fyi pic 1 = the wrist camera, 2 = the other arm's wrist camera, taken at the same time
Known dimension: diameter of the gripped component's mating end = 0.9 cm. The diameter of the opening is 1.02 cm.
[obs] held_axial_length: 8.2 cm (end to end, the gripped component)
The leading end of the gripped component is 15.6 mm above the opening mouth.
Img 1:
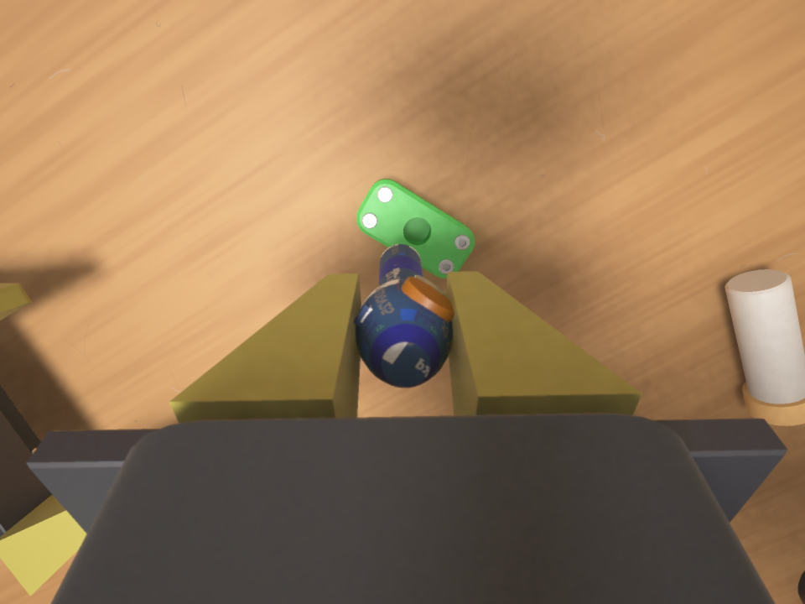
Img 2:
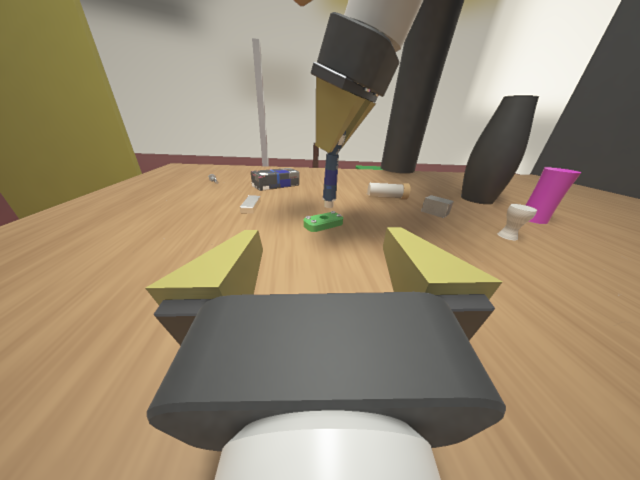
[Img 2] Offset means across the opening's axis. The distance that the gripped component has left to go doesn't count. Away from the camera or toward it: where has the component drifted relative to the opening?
Toward it

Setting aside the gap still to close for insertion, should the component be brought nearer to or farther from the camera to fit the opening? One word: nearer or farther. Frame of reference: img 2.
farther

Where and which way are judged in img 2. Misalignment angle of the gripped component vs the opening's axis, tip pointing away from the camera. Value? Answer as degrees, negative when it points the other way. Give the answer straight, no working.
0
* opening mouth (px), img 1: (417, 231)
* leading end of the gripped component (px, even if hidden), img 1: (400, 259)
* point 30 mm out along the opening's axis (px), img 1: (421, 247)
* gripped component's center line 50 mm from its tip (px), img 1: (402, 306)
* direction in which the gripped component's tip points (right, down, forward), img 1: [-0.02, -0.31, 0.95]
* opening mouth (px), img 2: (324, 217)
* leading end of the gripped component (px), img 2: (328, 206)
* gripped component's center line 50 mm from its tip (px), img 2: (332, 153)
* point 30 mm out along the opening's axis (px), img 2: (325, 189)
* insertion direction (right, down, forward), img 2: [-0.05, 0.87, 0.50]
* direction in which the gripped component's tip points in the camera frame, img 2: [-0.05, 0.87, 0.50]
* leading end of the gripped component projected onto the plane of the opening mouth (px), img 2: (327, 220)
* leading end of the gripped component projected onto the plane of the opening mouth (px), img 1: (399, 250)

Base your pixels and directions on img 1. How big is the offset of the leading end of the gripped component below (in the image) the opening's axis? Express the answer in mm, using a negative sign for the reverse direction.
+7
